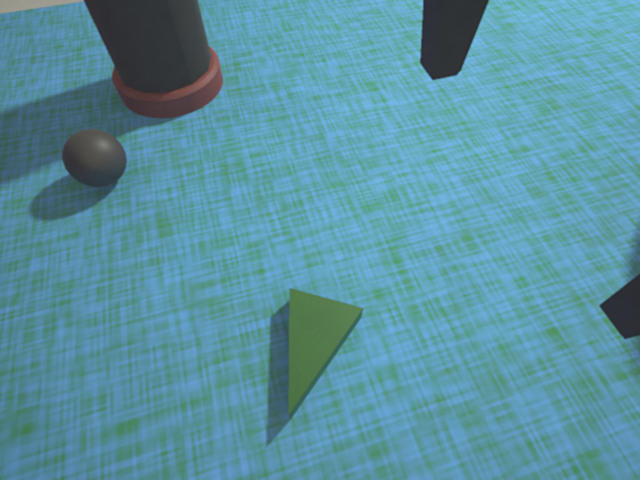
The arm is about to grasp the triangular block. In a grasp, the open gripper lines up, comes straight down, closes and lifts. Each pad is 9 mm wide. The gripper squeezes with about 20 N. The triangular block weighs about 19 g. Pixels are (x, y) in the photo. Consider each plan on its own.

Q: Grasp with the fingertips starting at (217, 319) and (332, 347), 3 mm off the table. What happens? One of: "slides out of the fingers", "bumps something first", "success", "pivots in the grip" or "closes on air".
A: bumps something first

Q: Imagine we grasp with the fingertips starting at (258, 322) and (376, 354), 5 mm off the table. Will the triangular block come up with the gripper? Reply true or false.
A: true

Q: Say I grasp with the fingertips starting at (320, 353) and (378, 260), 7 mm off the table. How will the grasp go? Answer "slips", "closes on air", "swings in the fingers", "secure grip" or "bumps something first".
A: bumps something first
